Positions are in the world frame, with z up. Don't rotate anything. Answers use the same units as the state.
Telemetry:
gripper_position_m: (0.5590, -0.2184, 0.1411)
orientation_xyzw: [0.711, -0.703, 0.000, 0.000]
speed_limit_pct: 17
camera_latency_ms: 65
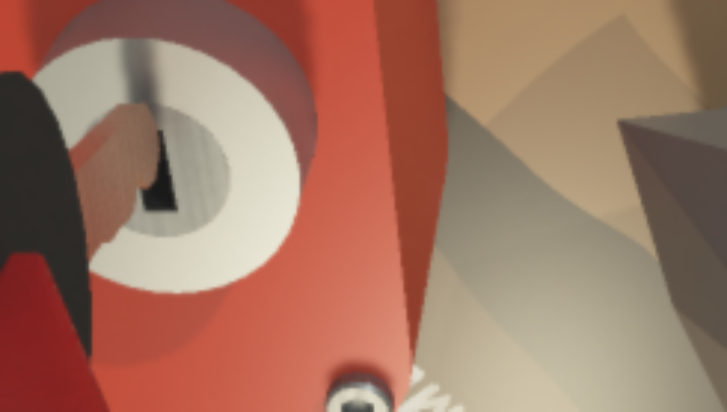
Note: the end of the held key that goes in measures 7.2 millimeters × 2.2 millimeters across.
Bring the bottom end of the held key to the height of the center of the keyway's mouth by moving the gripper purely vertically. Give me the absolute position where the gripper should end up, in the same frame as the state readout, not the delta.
(0.5590, -0.2184, 0.1406)
